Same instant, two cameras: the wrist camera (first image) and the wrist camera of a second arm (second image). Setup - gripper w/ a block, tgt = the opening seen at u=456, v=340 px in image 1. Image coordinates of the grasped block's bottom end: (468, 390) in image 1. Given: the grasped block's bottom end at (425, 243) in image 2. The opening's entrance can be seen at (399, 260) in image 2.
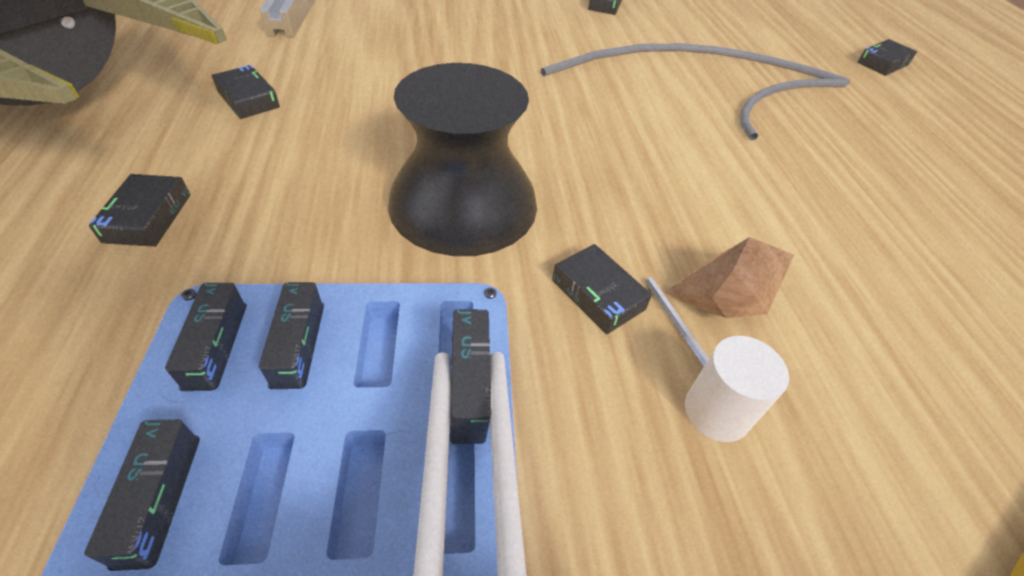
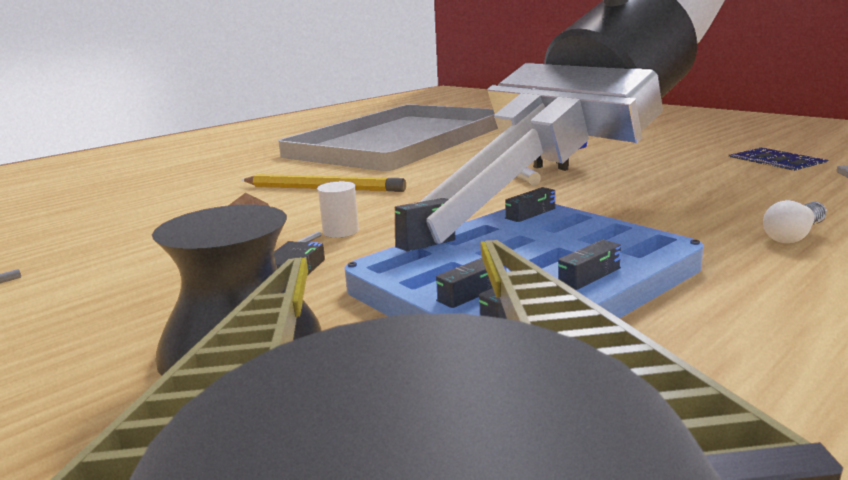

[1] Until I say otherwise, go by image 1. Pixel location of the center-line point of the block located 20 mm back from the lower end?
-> (471, 360)
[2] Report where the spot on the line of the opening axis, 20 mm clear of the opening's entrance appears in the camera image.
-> (455, 302)
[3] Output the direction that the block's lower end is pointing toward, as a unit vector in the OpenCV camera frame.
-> [-0.12, 0.58, 0.81]
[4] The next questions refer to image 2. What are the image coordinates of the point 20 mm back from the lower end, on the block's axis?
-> (425, 204)
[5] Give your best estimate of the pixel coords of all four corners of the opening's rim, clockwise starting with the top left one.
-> (364, 267), (419, 248), (433, 253), (378, 274)
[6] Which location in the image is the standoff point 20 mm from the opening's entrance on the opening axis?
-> (397, 221)
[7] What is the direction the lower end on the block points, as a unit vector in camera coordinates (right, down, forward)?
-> [0.00, 0.97, 0.25]
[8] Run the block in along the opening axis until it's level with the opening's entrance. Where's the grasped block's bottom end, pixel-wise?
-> (425, 247)
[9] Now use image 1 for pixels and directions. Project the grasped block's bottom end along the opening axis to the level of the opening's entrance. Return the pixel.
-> (468, 394)
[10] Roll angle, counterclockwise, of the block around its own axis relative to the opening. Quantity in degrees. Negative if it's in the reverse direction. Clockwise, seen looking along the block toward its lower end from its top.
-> 0
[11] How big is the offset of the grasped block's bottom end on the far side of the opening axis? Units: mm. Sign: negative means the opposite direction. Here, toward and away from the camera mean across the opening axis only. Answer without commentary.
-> -19.7
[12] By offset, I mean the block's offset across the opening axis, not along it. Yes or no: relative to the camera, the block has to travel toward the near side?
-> No
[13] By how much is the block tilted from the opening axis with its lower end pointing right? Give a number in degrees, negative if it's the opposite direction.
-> -2
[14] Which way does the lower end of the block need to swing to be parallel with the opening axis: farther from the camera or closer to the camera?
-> closer
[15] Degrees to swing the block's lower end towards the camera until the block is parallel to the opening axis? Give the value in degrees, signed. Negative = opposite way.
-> 6
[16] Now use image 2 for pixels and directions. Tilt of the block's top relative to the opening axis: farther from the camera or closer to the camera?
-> farther
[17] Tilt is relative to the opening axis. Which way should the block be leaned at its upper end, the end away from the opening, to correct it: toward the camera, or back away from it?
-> Toward the camera
